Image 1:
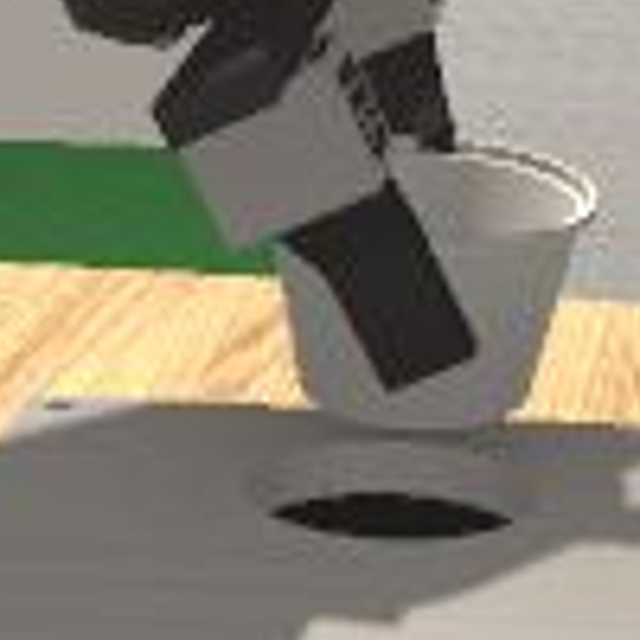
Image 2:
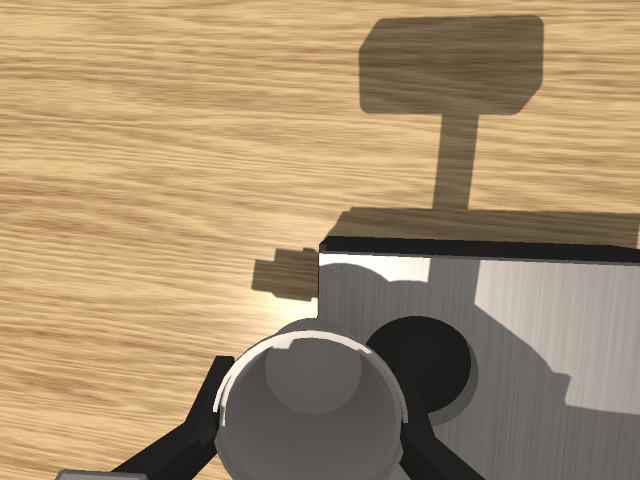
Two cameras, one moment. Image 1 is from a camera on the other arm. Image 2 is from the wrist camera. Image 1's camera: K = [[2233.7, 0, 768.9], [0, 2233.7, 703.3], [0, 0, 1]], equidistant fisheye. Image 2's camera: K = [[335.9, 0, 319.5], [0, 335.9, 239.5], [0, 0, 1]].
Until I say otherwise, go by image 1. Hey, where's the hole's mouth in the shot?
[392, 487]
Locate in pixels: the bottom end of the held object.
[415, 382]
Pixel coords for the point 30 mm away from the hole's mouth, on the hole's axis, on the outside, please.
[403, 263]
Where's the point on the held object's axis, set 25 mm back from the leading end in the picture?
[424, 218]
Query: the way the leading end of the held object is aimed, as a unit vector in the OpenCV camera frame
[-0.12, 0.85, 0.51]
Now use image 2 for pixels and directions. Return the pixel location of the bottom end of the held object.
[313, 367]
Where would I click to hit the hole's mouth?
[417, 372]
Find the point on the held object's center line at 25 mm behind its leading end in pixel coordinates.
[310, 413]
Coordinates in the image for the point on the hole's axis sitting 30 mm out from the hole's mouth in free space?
[437, 433]
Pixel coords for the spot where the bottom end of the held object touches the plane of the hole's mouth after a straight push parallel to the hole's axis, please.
[315, 361]
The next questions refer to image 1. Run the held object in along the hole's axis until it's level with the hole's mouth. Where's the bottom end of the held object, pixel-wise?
[413, 410]
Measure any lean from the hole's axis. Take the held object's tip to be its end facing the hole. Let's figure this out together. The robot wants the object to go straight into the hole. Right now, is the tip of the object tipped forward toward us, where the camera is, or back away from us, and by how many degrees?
Back away from us, 6 degrees.
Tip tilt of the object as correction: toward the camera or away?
As correction, the tip should be tilted 6° toward the camera.
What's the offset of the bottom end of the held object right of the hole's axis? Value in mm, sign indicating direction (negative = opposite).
2.4
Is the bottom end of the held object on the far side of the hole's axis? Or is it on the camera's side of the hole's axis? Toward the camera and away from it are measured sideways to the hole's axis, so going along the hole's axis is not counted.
Far side
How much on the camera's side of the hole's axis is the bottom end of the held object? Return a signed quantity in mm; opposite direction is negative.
-34.0
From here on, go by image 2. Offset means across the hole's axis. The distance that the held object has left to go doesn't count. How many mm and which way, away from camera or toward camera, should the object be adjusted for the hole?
3.3 mm away from the camera.
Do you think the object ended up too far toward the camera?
Yes
